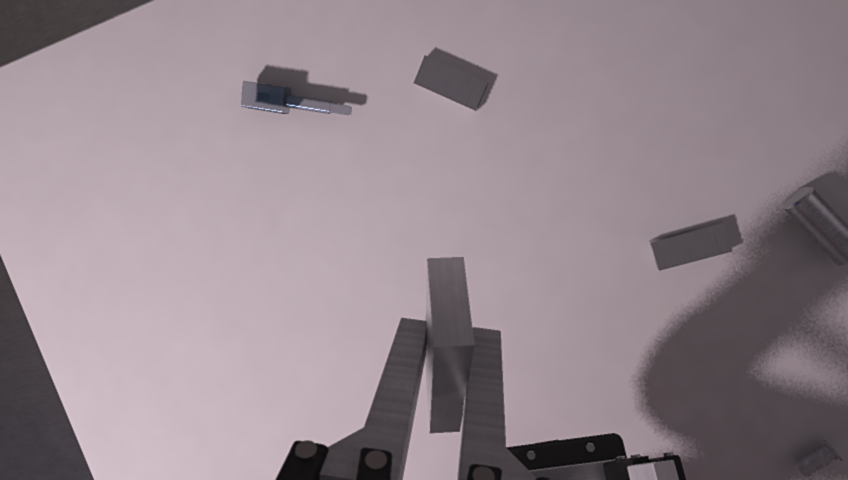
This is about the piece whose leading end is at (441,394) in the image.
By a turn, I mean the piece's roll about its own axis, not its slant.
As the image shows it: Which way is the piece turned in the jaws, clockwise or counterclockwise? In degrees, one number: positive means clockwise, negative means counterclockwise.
-12
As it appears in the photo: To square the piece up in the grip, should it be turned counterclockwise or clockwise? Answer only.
Clockwise
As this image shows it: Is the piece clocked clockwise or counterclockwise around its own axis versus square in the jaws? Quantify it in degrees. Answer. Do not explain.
Counterclockwise, 12 degrees
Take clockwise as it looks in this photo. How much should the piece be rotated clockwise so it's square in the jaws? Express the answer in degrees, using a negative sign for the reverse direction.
12
